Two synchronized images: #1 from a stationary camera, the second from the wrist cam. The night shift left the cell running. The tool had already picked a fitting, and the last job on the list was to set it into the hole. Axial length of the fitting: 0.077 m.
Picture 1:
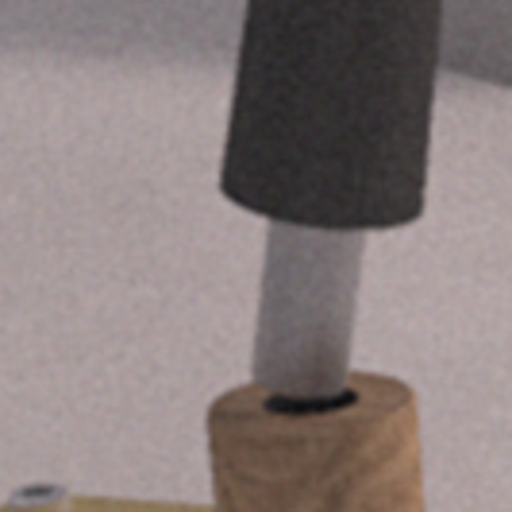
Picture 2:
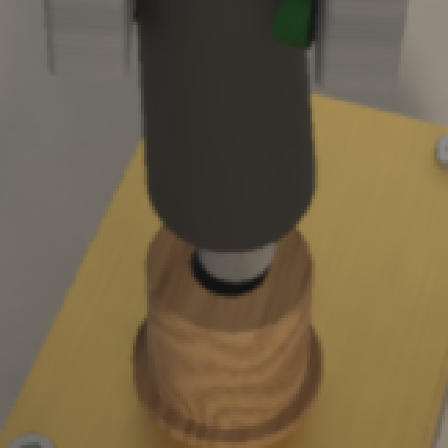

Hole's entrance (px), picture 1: (310, 400)
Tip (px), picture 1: (298, 380)
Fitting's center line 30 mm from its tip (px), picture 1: (336, 71)
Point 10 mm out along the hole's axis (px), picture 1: (302, 298)
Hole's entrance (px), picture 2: (229, 263)
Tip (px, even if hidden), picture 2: (236, 247)
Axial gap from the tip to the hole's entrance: 2 mm
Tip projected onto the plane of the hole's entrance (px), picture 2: (235, 256)
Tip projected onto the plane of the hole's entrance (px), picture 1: (300, 399)
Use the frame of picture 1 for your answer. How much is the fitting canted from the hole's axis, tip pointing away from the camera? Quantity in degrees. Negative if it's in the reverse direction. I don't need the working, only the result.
5
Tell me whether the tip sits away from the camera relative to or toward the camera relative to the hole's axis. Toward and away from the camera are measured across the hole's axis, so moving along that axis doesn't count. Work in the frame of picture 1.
Away
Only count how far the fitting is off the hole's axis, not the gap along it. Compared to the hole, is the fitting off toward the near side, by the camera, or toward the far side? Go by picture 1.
Toward the far side, 1 mm.
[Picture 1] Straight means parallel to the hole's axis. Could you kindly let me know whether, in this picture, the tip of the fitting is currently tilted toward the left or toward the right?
The tip is tilted toward the left.
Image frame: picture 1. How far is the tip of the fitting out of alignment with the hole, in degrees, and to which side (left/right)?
11 degrees, left
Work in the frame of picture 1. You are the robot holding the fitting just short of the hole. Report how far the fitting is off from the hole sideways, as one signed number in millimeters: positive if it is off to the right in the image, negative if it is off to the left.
-1 mm
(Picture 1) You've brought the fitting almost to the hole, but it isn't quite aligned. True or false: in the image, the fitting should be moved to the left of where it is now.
False
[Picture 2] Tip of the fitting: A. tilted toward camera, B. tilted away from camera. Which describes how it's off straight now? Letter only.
B
